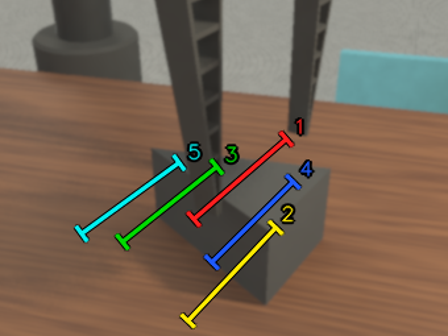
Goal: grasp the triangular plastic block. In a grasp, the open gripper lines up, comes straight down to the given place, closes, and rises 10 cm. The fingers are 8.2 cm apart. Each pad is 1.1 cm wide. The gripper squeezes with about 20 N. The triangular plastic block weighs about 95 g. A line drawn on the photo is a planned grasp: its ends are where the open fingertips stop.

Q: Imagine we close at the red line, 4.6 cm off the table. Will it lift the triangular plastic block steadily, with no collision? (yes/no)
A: no
